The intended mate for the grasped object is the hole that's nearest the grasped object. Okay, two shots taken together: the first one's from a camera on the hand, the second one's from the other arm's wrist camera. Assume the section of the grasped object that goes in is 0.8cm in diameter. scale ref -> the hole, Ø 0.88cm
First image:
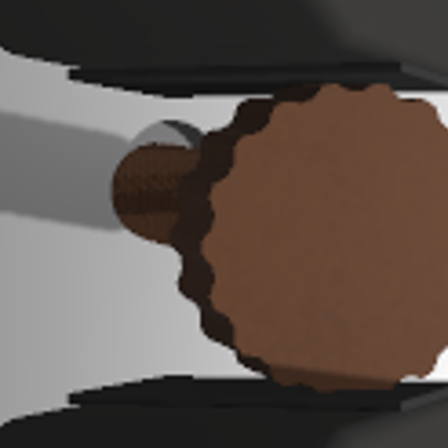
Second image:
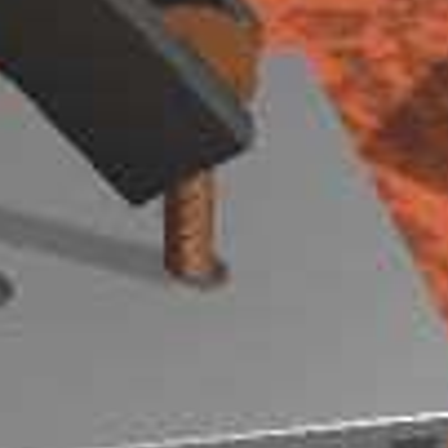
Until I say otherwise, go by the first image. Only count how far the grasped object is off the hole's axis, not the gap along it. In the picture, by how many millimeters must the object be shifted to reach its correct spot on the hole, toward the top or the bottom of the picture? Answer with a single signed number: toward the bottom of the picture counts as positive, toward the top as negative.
-1.3 mm
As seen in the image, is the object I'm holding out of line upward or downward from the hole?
downward
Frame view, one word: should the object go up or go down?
up
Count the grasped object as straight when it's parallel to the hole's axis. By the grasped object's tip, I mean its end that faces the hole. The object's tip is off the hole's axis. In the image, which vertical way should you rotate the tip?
Down
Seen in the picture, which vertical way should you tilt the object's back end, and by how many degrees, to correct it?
Up, 4°
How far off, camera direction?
2.3 mm too close to the camera.
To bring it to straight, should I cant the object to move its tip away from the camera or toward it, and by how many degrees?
Tip toward the camera, 6°
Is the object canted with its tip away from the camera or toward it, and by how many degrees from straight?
Tip away from the camera, 6°
